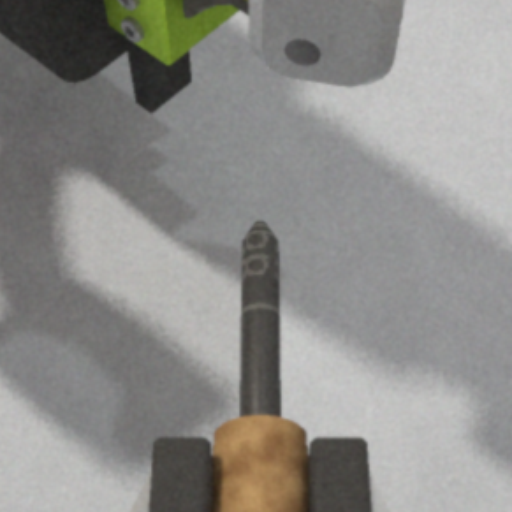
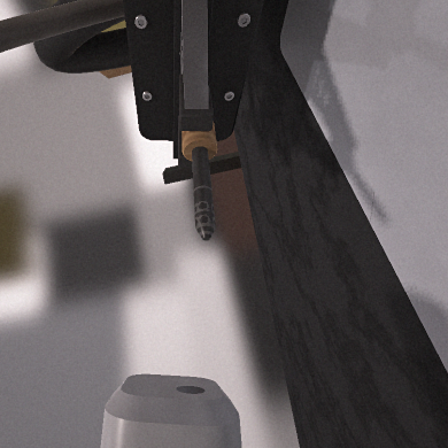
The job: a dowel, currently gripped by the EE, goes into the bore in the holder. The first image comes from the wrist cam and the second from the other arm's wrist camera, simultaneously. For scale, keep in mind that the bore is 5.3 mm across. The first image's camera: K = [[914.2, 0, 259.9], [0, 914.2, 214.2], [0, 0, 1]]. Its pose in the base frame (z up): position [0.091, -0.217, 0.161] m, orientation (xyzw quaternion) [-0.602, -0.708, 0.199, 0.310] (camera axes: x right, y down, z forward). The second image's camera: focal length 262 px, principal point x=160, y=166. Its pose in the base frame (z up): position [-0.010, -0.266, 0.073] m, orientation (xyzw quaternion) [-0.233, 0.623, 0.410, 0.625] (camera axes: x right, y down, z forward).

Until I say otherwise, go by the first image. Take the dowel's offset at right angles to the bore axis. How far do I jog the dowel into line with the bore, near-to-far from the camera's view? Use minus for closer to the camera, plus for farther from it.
-4 mm
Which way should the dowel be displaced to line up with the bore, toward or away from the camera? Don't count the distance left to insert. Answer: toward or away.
toward
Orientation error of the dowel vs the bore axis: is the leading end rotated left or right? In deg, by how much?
12° left
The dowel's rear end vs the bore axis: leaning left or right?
right
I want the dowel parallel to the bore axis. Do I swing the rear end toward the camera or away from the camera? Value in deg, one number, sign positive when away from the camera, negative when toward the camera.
2
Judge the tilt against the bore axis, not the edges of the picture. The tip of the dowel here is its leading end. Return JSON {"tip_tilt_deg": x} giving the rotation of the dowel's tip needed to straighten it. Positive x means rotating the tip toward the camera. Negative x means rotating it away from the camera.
{"tip_tilt_deg": 2}
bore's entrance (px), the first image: x=302, y=52
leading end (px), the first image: x=260, y=224
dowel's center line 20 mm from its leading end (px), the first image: x=260, y=364
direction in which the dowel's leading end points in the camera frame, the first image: [0.00, -0.83, 0.56]
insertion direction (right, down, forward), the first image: [0.22, -0.81, 0.55]
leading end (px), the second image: x=206, y=238
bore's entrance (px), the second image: x=190, y=389
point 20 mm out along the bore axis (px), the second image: x=189, y=273
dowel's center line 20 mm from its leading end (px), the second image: x=201, y=172
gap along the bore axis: 0.028 m
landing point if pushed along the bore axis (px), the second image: x=212, y=391
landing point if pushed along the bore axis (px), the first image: x=300, y=72
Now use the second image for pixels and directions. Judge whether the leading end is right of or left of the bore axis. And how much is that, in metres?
0.004 m right
